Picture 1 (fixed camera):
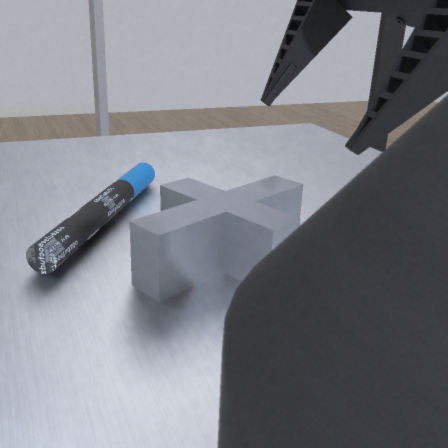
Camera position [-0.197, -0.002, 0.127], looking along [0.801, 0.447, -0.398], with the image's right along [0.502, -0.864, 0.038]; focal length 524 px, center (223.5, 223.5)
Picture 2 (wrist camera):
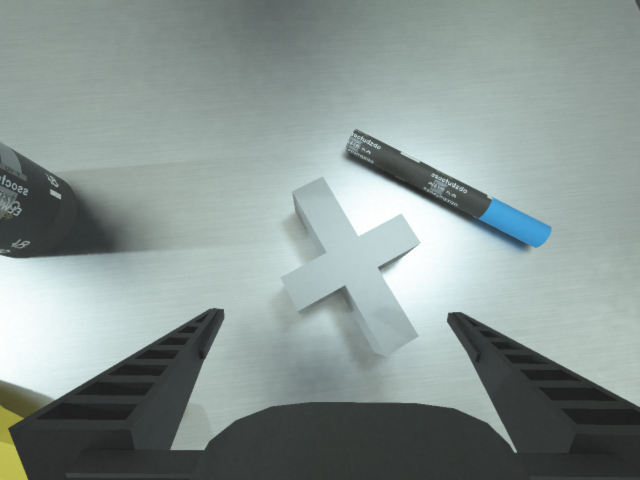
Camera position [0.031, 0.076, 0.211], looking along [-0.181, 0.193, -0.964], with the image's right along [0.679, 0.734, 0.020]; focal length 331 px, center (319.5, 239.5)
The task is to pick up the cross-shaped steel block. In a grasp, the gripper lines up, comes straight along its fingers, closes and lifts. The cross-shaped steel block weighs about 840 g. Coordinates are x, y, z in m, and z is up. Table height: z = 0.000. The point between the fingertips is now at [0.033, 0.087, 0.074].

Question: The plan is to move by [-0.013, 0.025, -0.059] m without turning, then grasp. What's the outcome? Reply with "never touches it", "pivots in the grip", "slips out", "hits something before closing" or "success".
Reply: success

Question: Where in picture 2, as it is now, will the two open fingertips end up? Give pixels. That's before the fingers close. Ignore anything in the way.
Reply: [268, 272] and [419, 275]

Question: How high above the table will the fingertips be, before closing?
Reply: 0.015 m

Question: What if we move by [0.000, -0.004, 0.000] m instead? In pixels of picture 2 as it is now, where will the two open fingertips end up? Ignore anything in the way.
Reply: [217, 319] and [440, 323]

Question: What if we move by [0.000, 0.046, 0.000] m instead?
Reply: [309, 238] and [517, 242]

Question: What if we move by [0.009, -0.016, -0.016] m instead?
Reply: [217, 356] and [423, 359]

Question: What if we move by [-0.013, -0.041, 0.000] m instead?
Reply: [120, 362] and [353, 365]

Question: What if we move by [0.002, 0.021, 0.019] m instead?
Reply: [259, 274] and [508, 278]

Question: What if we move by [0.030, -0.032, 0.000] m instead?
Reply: [208, 434] and [452, 437]

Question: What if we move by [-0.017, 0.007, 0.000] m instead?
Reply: [212, 271] and [427, 274]

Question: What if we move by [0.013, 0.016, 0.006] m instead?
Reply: [273, 308] and [504, 311]
